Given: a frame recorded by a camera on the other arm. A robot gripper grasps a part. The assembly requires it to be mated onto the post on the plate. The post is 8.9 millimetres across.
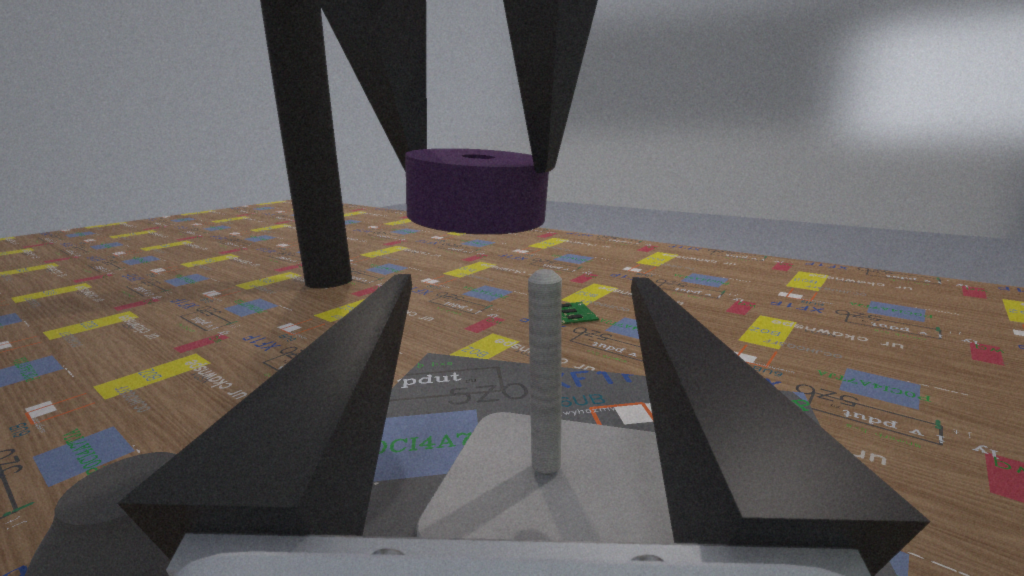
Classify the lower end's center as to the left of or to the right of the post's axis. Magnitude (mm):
Left, 19.2 mm

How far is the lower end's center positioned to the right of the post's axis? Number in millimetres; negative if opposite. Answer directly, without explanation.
-19.2

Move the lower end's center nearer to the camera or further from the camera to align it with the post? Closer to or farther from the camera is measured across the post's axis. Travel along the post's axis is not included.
Nearer

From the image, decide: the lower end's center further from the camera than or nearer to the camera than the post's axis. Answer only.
Further

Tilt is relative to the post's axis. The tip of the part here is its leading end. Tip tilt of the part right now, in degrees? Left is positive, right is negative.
+4.8°

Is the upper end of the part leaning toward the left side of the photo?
No

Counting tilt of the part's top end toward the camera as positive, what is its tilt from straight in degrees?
3.2°

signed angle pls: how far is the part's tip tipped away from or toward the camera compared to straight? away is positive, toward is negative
+3.2°

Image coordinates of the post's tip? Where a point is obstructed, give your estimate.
x=544, y=271

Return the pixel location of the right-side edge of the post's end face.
x=553, y=271

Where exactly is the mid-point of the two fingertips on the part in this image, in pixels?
x=476, y=177

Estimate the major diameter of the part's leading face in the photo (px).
138 px

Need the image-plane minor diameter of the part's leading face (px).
32 px

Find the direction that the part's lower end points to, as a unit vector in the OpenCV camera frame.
[-0.06, 0.93, 0.36]

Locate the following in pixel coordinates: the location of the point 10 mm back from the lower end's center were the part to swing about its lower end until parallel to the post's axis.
x=474, y=185

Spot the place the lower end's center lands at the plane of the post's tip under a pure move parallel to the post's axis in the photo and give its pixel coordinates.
x=477, y=243
